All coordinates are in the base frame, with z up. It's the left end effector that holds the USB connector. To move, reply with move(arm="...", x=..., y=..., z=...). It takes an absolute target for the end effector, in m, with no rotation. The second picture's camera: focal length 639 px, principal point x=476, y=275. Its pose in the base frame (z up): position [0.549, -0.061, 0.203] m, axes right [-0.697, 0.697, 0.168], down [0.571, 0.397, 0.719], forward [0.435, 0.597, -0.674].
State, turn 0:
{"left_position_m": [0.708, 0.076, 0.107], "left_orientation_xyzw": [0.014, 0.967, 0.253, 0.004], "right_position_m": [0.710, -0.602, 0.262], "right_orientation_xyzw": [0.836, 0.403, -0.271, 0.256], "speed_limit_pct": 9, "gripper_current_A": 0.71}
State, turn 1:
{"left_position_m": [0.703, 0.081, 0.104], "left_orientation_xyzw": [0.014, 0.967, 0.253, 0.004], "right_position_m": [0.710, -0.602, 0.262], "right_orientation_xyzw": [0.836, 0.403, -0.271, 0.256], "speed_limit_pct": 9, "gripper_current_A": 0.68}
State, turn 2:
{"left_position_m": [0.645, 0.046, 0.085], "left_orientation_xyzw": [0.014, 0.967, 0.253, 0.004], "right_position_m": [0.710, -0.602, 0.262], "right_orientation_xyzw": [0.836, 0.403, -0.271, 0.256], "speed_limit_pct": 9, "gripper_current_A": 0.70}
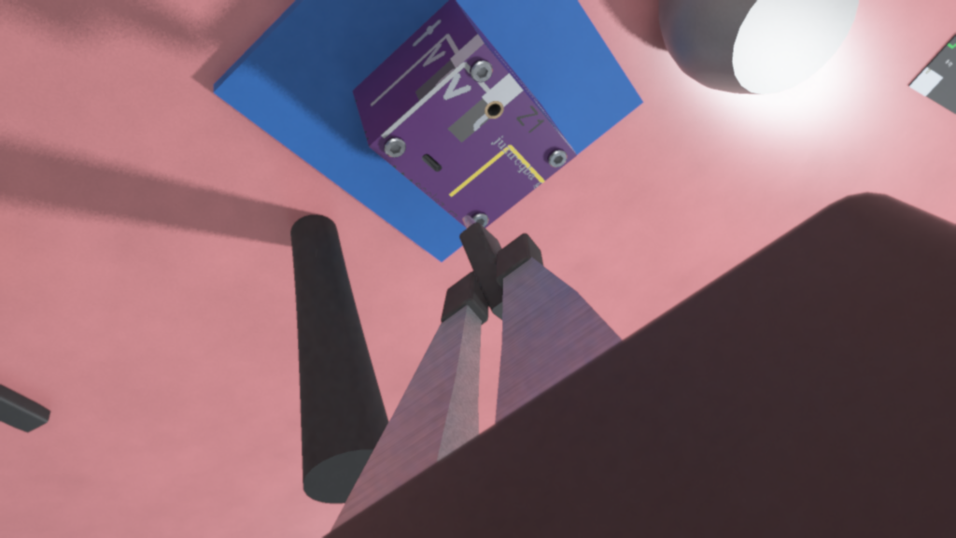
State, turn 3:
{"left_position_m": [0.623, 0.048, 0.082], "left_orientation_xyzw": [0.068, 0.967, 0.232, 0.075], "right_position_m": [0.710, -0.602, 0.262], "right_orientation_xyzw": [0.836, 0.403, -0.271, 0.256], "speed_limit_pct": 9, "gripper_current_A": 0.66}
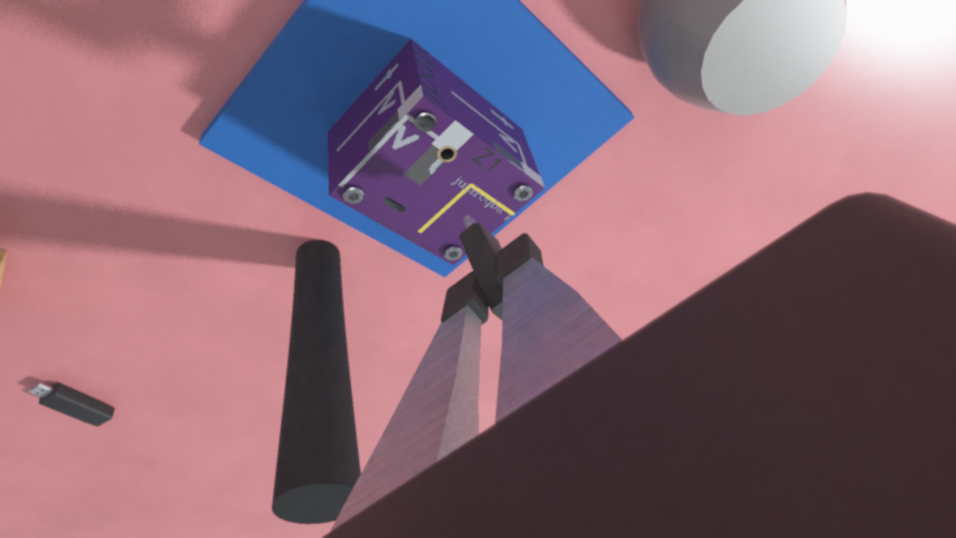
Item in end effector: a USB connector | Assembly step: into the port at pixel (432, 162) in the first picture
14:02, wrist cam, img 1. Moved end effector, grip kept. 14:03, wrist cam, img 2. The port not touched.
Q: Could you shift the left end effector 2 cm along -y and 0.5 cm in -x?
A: move(arm="left", x=0.618, y=0.028, z=0.082)
